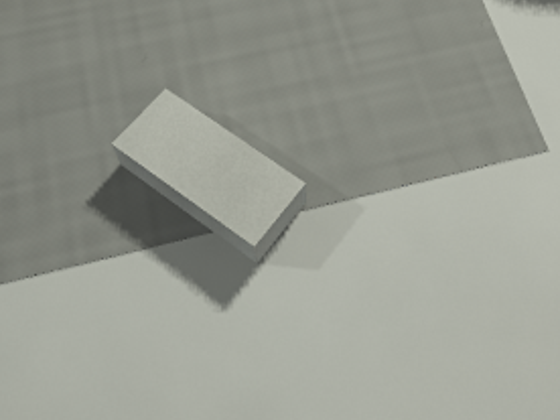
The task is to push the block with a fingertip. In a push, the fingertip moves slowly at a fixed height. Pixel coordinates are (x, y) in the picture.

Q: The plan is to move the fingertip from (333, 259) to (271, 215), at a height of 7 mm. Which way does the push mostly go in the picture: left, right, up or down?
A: left

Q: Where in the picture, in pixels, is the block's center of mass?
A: (210, 173)

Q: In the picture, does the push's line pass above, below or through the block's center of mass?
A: Through it

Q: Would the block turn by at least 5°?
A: No
